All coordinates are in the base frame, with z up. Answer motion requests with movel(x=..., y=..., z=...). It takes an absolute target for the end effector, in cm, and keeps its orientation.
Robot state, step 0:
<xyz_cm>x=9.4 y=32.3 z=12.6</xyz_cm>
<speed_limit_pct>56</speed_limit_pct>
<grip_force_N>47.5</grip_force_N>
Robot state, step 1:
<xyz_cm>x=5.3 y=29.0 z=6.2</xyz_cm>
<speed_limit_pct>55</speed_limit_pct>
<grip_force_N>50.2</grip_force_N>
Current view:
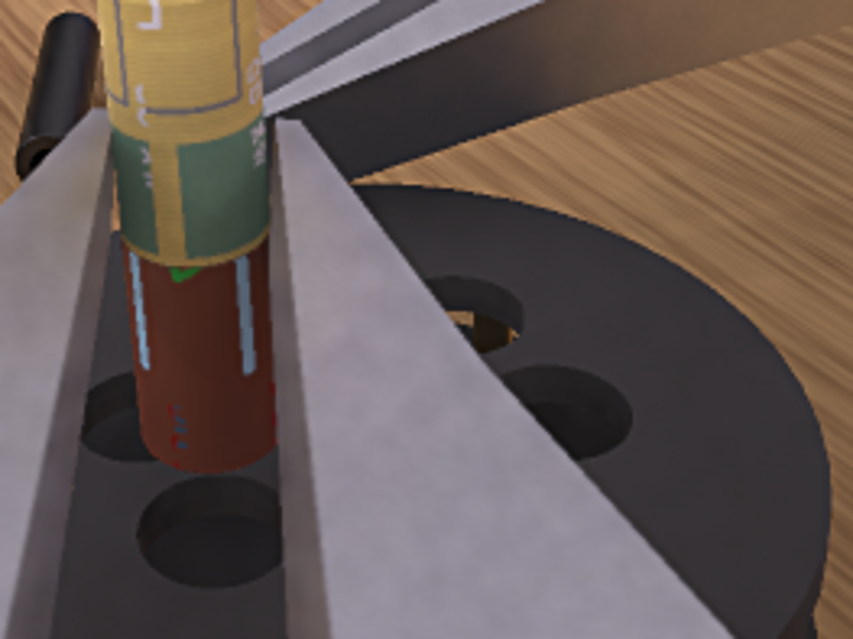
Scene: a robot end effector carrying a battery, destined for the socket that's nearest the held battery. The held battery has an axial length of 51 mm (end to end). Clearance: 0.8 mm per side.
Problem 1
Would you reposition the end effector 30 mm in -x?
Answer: movel(x=2.3, y=29.0, z=6.2)

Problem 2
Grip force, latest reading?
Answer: 50.2 N

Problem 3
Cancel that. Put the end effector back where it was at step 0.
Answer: movel(x=9.4, y=32.3, z=12.6)
